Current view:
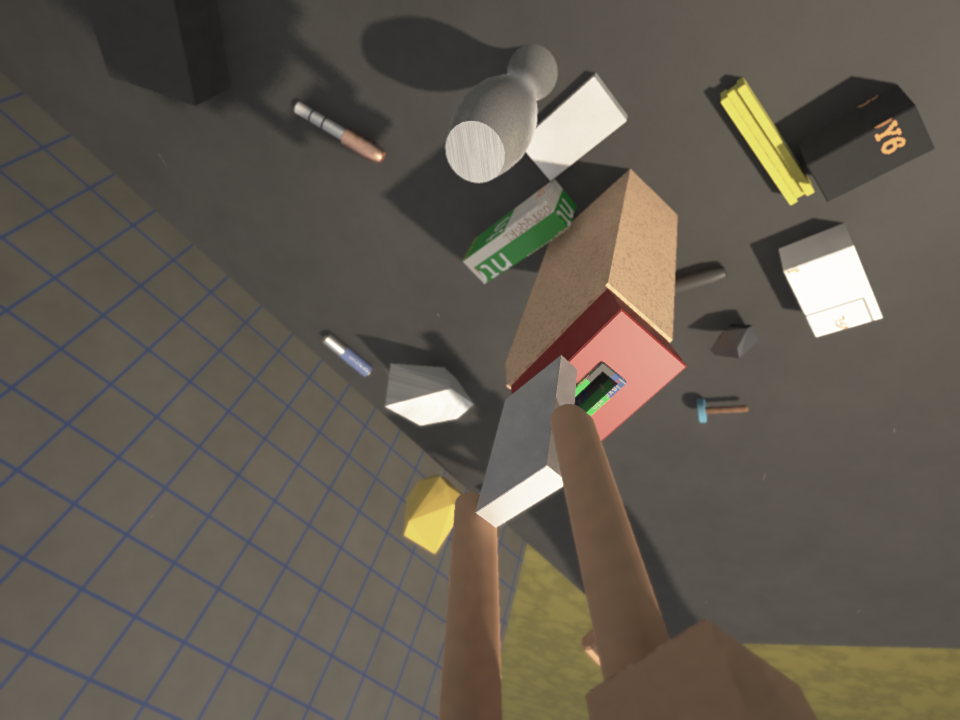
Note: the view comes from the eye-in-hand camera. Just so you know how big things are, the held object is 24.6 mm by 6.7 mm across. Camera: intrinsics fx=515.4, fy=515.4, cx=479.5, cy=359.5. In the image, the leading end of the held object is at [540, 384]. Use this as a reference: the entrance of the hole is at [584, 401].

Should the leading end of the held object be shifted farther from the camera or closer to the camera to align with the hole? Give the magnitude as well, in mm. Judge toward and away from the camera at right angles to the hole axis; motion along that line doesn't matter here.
22.7 mm farther
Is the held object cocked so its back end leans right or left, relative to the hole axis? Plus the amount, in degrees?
12 degrees left
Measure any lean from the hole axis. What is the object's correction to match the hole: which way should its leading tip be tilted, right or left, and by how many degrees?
Left, 12 degrees
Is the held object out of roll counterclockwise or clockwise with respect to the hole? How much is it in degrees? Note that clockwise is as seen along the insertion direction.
1 degree clockwise
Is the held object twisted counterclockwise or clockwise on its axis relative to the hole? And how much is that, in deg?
1 degree clockwise
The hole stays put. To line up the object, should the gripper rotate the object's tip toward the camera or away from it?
Rotate the tip 4° away from the camera.
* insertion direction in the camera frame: [0.02, -0.43, 0.90]
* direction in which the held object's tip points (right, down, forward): [0.20, -0.53, 0.83]
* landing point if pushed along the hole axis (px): [535, 354]
